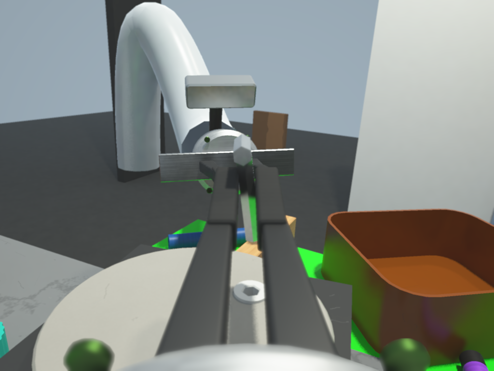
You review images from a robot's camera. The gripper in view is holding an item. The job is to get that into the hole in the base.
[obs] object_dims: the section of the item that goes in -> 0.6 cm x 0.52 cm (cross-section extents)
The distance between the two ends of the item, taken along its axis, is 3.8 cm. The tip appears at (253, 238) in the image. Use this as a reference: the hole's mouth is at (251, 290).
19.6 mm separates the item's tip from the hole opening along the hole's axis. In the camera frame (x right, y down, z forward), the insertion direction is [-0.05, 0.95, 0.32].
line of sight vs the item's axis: 60°
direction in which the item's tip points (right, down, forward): [0.11, 0.92, 0.37]
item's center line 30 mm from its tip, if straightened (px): (258, 157)
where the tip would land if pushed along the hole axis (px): (250, 285)
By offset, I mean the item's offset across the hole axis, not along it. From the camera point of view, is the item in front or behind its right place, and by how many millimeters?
Behind, 3 mm
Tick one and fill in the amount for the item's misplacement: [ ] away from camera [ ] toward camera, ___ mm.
Away from camera, 3 mm
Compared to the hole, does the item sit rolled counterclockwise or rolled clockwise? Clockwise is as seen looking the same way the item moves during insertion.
counterclockwise
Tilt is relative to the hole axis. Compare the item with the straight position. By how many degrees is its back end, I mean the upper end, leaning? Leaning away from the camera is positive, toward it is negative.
-3°
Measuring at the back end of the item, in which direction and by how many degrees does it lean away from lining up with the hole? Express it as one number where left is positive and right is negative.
+9°
